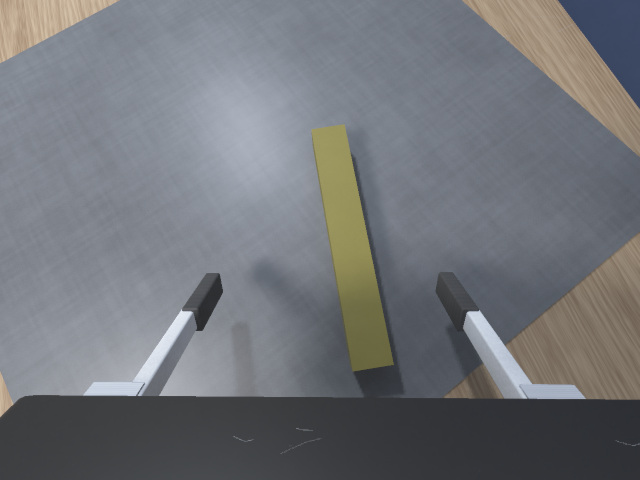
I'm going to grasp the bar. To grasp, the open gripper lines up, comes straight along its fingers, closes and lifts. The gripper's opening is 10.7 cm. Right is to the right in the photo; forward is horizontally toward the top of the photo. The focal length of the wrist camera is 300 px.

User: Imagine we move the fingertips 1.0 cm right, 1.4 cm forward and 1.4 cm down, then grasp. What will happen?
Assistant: It's held firmly, and lifts cleanly.

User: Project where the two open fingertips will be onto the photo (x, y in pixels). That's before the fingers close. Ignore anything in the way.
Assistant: [251, 260] and [444, 259]

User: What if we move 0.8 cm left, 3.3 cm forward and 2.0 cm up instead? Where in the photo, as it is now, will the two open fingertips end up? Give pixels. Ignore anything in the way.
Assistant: [195, 206] and [427, 204]
